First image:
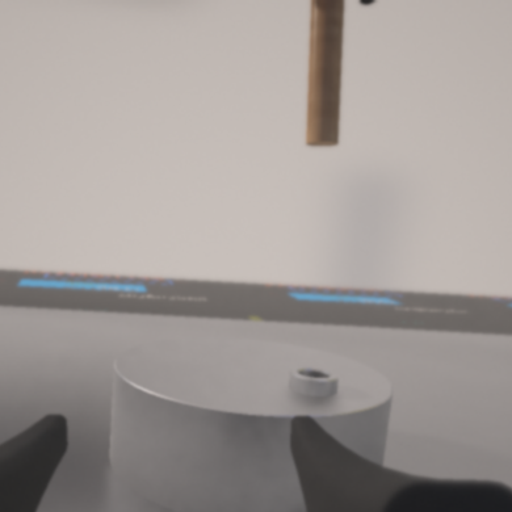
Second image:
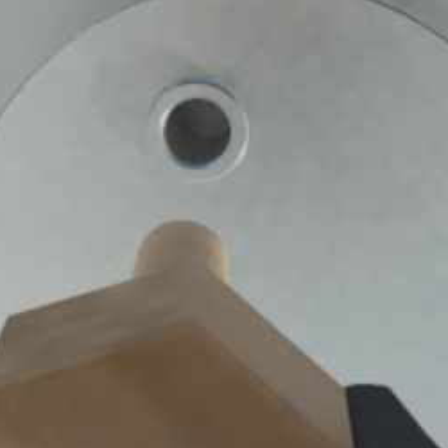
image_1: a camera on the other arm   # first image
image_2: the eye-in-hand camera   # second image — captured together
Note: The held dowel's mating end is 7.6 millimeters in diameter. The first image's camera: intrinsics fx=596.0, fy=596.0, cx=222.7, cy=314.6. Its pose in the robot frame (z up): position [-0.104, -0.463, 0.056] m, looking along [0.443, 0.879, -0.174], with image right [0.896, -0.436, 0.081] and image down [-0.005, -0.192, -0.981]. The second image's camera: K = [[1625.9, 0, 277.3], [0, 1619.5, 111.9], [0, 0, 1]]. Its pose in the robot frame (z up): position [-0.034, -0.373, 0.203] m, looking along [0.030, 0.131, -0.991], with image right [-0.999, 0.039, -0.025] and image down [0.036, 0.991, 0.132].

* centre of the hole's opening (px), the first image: (314, 373)
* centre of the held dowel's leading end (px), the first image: (322, 144)
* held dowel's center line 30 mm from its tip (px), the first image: (327, 7)
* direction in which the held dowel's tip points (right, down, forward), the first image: [-0.02, 0.99, 0.13]
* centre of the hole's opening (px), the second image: (196, 132)
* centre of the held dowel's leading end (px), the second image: (182, 264)
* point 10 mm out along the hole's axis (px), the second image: (189, 145)
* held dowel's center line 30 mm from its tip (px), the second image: (162, 399)
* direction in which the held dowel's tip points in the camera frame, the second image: [-0.02, -0.19, 0.98]
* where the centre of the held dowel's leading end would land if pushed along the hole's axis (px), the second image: (221, 158)
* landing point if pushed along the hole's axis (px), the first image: (298, 370)
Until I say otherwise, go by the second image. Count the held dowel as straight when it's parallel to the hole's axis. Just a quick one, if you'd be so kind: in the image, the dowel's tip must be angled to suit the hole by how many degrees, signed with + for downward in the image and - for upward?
+4°
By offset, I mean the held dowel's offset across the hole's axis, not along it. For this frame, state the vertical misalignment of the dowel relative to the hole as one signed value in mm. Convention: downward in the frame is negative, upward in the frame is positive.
-3.0 mm
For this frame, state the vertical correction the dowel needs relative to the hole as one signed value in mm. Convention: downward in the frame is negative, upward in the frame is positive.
+3.0 mm
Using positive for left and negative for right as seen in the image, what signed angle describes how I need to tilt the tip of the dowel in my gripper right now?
-2°
